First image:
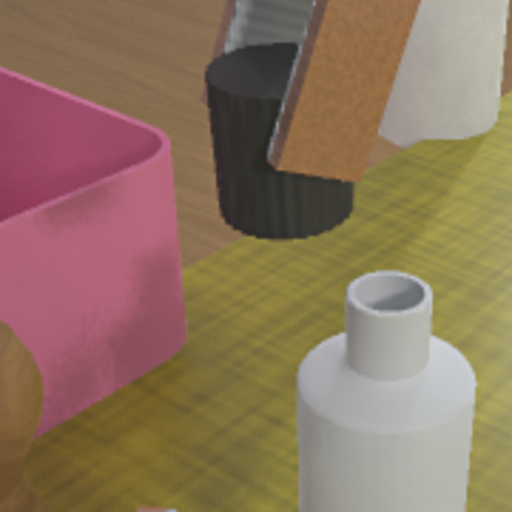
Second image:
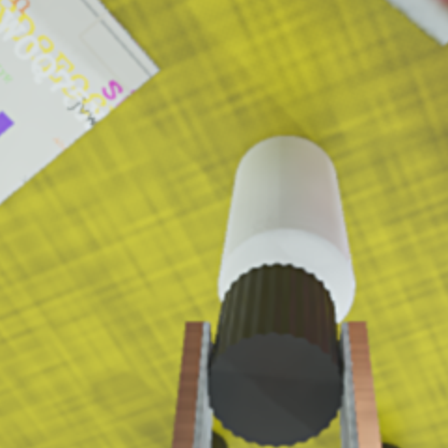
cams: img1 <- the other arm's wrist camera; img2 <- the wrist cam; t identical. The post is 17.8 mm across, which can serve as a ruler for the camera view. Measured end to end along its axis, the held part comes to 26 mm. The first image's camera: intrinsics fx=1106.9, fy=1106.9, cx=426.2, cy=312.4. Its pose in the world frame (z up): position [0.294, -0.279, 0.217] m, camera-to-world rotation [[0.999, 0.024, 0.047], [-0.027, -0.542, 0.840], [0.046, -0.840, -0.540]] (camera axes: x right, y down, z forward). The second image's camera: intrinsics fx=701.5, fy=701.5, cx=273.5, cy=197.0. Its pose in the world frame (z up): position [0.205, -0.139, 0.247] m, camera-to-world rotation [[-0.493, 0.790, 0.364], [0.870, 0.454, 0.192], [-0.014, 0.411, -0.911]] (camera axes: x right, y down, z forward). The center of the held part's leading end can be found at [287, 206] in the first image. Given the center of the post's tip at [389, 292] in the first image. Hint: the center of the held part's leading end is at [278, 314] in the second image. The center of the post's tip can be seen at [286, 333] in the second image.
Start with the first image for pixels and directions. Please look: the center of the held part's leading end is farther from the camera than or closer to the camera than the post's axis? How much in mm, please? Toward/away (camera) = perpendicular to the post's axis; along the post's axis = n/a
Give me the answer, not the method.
closer, 13 mm
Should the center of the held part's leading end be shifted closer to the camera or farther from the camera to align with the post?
farther
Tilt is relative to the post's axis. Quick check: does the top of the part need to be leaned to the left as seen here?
No.
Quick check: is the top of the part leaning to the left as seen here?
Yes.
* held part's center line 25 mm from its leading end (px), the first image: [278, 75]
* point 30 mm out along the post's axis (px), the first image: [393, 158]
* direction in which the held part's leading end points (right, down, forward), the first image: [-0.01, 0.82, 0.57]
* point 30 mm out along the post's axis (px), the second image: [287, 414]
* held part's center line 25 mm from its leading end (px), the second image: [274, 388]
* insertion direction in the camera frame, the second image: [0.01, -0.41, 0.91]
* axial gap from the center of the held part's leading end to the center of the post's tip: 26 mm
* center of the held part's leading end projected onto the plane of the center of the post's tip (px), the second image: [279, 253]
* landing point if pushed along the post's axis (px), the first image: [290, 326]
